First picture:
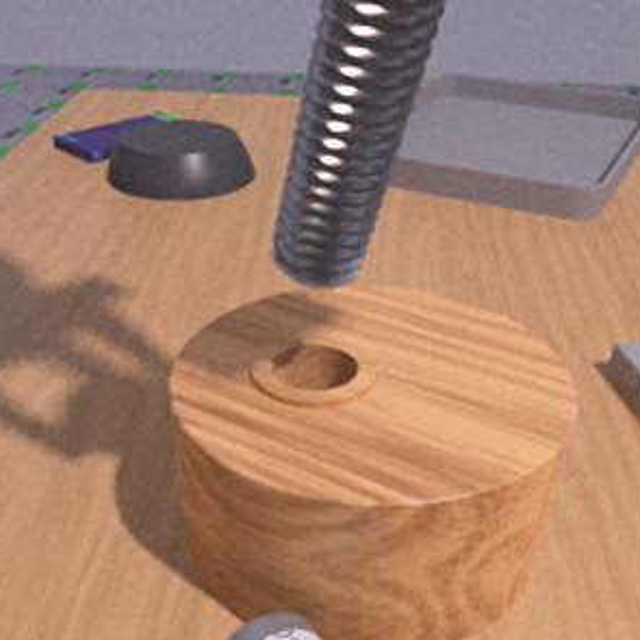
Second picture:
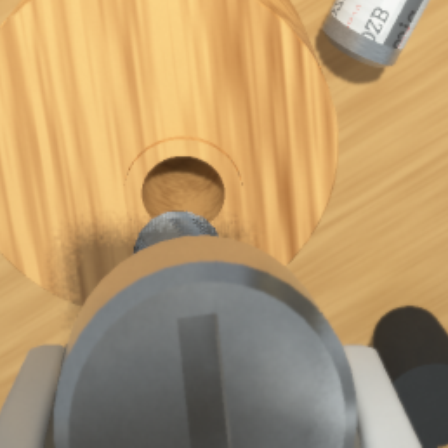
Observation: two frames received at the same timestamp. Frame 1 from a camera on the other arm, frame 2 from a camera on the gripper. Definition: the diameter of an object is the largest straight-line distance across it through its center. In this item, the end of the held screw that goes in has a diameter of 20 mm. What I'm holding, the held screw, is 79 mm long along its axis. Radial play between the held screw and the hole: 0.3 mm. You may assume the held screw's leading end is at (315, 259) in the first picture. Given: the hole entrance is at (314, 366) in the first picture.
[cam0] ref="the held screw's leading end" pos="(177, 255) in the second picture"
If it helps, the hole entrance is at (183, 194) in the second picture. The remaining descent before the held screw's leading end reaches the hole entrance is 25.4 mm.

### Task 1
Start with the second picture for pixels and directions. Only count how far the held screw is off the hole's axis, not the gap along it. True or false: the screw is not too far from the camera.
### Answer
False
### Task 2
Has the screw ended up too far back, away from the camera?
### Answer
Yes
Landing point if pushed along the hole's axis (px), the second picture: (180, 196)
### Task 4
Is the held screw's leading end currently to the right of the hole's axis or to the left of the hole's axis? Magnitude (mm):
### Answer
0.6 mm left
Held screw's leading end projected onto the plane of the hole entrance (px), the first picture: (313, 364)
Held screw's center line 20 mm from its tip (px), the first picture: (337, 175)
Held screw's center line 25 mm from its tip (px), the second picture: (184, 290)
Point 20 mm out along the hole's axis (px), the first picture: (316, 285)
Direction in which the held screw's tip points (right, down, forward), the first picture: [-0.20, 0.54, 0.82]
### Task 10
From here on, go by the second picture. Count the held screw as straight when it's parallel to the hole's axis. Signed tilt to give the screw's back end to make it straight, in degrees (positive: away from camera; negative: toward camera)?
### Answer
+18.4°
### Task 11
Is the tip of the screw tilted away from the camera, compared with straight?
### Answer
Yes
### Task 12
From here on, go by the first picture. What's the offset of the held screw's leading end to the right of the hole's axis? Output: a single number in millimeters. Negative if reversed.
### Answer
-0.2
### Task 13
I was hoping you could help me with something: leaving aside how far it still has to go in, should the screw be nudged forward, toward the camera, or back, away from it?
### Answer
forward
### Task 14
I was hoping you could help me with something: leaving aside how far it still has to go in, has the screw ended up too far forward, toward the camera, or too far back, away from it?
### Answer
back
